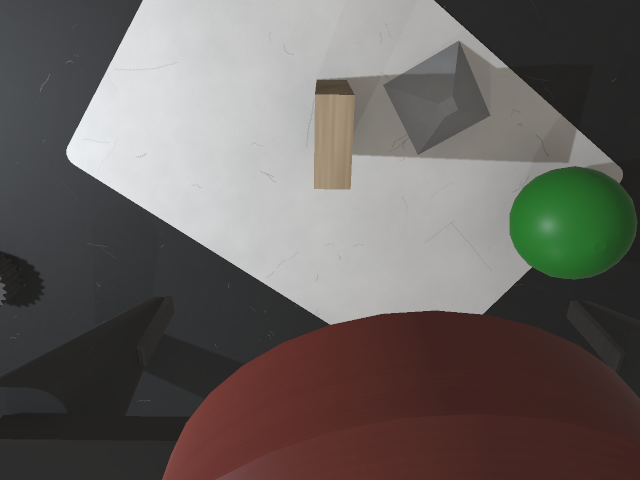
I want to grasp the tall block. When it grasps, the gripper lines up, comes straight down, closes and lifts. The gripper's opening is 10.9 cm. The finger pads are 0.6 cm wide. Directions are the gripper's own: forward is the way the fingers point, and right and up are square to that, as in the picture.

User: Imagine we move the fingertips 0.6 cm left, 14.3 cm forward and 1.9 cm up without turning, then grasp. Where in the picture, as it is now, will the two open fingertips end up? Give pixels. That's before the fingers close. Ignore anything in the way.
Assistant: (236, 132) and (437, 134)

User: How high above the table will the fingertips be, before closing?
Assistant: 6.8 cm

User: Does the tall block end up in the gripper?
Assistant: Yes
